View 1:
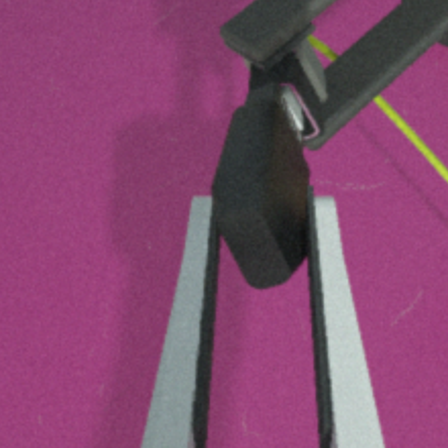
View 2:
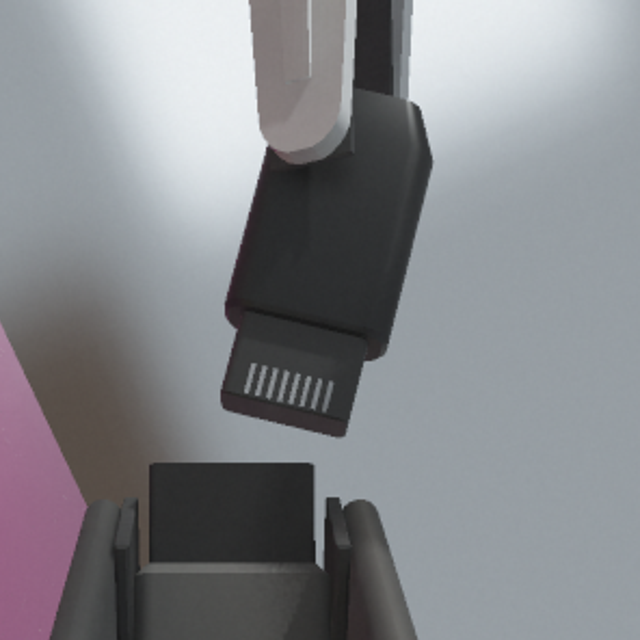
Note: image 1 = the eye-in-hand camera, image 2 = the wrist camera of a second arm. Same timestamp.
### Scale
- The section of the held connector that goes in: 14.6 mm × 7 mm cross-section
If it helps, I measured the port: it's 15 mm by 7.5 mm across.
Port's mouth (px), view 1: (287, 114)
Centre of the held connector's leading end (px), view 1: (275, 118)
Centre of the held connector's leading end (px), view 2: (283, 416)
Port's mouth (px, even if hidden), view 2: (231, 475)
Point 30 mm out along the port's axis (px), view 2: (231, 221)
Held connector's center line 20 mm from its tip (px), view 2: (325, 251)
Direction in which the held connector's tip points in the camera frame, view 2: [-0.25, 0.96, -0.14]
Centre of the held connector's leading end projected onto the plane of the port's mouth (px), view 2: (283, 475)
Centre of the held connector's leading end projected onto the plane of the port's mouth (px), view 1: (275, 95)
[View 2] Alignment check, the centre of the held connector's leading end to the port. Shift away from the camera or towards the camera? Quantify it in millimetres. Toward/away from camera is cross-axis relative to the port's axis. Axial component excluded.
0.3 mm towards
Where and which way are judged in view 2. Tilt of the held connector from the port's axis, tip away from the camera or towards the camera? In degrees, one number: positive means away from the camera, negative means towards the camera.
+1
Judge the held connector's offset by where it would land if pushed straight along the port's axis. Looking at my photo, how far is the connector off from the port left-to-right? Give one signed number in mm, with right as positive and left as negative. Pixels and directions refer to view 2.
+5.8 mm
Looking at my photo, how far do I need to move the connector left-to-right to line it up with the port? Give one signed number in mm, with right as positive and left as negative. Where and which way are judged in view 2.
-5.8 mm
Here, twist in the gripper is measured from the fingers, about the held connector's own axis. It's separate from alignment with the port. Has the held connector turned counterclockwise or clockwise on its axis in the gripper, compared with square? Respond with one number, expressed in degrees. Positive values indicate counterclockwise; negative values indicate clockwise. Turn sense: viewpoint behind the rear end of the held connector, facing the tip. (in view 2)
+24
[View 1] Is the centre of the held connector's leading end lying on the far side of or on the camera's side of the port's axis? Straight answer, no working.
Camera's side
